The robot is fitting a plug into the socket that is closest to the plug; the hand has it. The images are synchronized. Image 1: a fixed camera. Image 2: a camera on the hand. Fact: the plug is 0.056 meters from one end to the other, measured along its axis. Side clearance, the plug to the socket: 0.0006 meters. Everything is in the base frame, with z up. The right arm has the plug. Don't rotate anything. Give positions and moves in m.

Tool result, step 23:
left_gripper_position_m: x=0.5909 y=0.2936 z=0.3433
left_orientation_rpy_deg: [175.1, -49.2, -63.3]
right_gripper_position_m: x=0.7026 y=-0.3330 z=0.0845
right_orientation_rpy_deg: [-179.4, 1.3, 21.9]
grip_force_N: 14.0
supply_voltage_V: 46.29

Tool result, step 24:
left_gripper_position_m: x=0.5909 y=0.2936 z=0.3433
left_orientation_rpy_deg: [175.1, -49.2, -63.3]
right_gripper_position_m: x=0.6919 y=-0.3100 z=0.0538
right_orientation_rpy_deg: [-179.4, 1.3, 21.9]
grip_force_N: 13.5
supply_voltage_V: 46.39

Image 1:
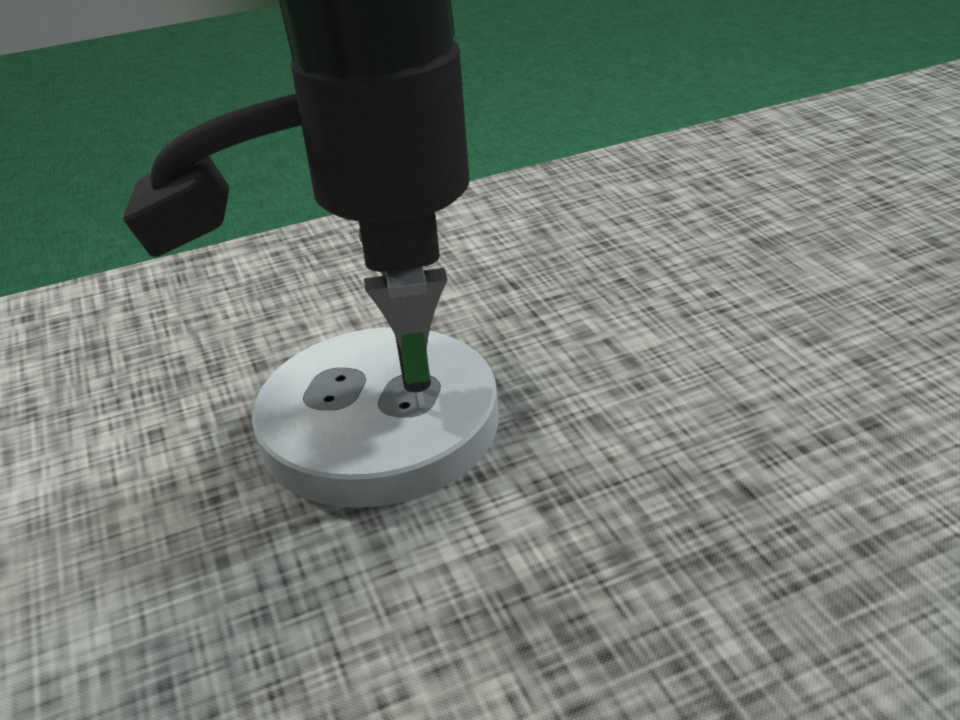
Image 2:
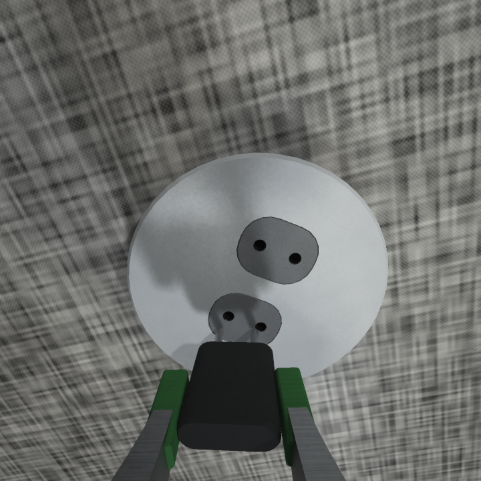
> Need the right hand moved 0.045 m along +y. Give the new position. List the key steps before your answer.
Now at x=0.6919 y=-0.3100 z=0.0538
Move by x=0.0000 y=0.0450 z=0.0000
x: 0.6919 + 0.0000 = 0.6919
y: -0.3100 + 0.0450 = -0.2650
z: 0.0538 + 0.0000 = 0.0538
Answer: x=0.6919 y=-0.2650 z=0.0538
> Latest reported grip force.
13.5 N
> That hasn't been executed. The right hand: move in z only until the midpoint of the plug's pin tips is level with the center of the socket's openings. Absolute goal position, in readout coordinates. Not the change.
x=0.6919 y=-0.3100 z=0.0521
